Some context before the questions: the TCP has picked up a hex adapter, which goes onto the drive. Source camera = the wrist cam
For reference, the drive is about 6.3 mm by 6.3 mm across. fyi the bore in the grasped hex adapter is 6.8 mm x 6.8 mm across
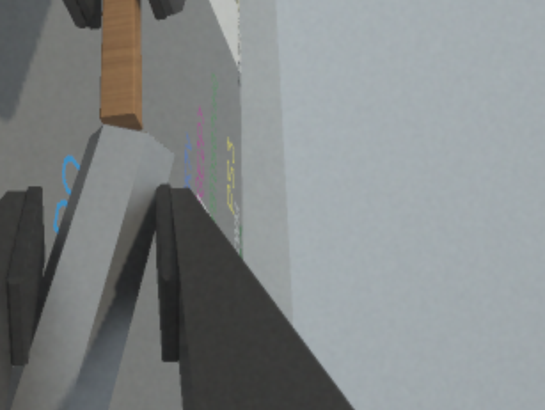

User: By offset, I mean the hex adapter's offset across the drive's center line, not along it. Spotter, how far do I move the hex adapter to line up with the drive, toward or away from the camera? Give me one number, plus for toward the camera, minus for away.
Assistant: +1.2 mm
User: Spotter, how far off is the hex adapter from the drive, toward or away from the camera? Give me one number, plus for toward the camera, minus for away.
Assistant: -1.2 mm
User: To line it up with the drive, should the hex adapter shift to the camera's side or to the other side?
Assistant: the camera's side
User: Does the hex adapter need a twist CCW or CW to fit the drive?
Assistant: It needs a 6° twist CCW.
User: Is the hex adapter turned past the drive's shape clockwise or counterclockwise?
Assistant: clockwise
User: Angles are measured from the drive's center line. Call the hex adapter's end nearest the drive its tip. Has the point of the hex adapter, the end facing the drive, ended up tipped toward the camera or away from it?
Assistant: Toward the camera
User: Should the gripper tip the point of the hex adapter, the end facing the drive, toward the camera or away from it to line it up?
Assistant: Away from it
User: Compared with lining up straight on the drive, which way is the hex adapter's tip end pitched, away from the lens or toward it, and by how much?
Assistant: Toward the lens, 5°
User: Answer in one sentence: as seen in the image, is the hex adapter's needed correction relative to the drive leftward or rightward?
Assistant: Its needed correction is leftward.
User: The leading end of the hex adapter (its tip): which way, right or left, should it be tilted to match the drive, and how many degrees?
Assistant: Left, 16°
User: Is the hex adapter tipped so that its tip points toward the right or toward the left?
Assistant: Its tip points toward the right.
